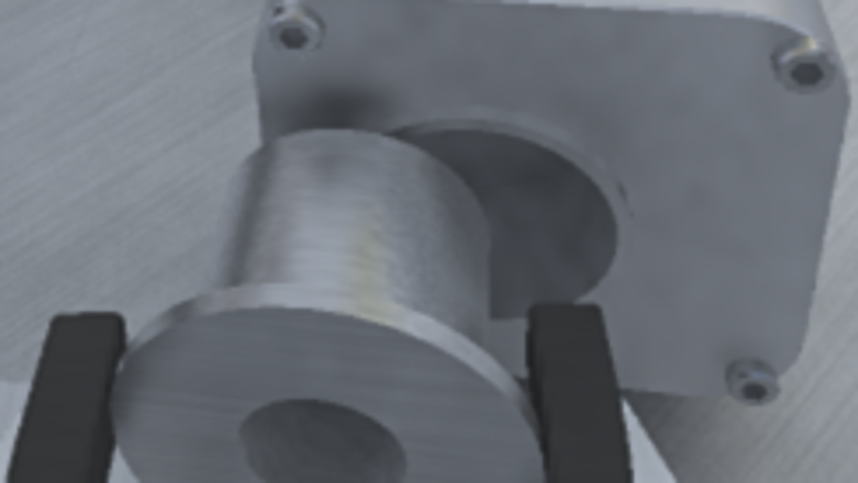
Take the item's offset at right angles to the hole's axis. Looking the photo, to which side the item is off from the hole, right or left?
Left
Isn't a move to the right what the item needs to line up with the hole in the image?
Yes
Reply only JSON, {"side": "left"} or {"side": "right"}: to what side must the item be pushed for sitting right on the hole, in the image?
{"side": "right"}
